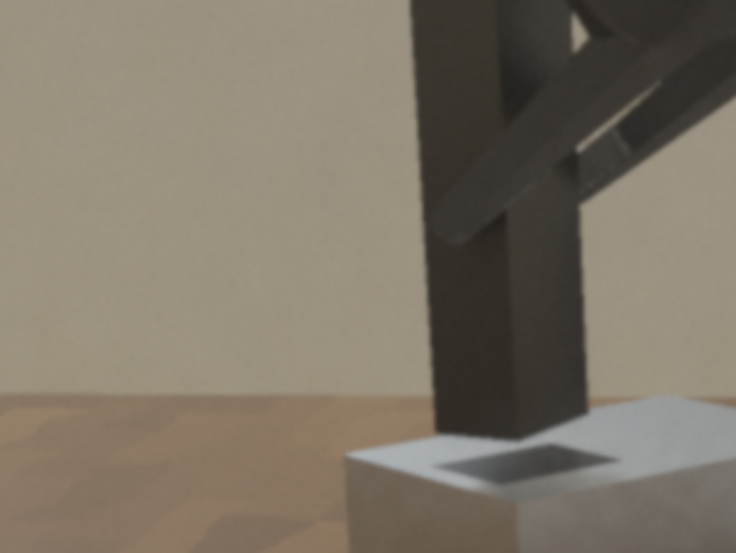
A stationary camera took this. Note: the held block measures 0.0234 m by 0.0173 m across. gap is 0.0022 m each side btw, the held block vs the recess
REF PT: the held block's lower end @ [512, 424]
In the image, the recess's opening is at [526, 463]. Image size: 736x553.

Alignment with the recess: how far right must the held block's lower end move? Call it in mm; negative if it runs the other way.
2
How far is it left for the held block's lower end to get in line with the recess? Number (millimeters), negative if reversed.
-2
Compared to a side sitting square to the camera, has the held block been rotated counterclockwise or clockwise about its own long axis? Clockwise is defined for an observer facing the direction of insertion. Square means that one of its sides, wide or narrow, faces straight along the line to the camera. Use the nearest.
clockwise
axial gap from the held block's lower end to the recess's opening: 9 mm
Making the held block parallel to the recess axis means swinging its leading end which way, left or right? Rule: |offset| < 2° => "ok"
ok
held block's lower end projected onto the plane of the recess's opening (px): [514, 473]
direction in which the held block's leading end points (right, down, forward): [0.06, 0.97, 0.25]
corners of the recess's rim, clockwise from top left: [429, 466], [551, 442], [624, 460], [499, 485]
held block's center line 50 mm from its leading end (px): [498, 139]
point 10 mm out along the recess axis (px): [524, 408]
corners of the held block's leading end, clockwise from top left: [434, 434], [507, 407], [589, 414], [518, 442]
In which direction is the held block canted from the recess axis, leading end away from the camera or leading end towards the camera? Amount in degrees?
away, 1°
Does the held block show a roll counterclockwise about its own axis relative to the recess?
yes
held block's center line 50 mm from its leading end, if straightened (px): [502, 138]
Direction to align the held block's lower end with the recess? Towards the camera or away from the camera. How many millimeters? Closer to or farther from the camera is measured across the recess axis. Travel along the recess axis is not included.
away, 8 mm
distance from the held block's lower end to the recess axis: 8 mm
